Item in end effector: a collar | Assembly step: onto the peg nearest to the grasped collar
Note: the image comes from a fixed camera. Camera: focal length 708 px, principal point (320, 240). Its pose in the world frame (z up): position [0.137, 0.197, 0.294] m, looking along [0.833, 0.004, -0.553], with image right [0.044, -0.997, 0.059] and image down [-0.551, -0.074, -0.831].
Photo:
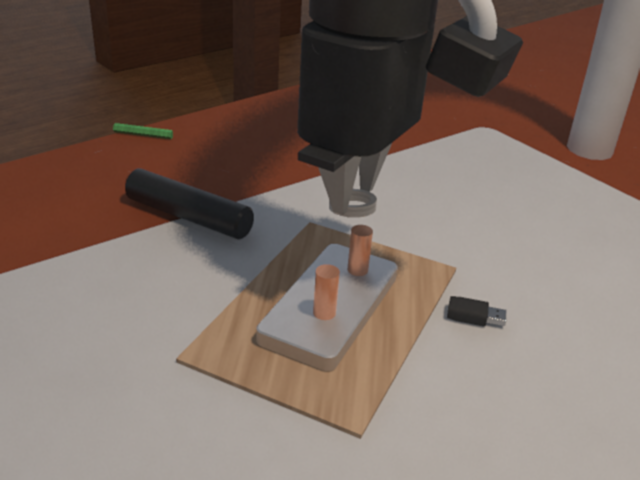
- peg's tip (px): (362, 230)
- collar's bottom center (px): (352, 208)
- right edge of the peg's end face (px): (373, 231)
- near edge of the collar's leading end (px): (351, 217)
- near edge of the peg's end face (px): (361, 236)
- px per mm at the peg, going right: 1.5
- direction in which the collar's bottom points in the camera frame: [-0.02, 0.90, 0.44]
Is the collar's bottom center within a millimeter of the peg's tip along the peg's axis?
no
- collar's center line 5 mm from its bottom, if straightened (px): (353, 201)
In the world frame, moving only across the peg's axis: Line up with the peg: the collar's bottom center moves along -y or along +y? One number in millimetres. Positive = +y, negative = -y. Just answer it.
-7
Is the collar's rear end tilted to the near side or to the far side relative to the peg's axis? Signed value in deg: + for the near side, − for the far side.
-7
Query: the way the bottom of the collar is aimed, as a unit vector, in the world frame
[-0.13, -0.05, -0.99]
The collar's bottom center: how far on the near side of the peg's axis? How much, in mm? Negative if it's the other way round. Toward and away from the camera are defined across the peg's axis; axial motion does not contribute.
-8
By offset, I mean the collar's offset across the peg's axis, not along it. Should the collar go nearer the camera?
Yes
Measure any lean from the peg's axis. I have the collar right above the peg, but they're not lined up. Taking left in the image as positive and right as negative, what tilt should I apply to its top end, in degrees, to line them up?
-3°
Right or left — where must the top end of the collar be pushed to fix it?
It must be pushed to the right.
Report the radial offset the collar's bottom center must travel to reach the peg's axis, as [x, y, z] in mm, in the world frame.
[-8.5, -7.3, 0.0]
